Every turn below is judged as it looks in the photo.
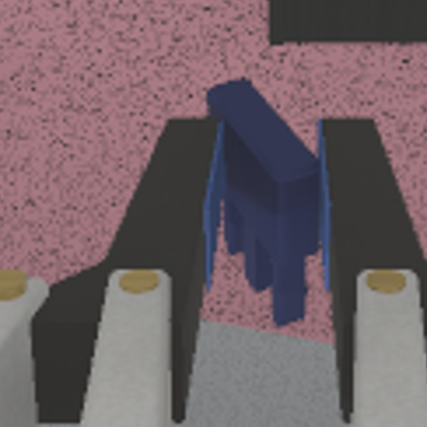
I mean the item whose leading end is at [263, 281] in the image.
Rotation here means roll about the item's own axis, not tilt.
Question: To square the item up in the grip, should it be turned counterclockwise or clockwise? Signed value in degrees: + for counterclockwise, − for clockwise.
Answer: -28
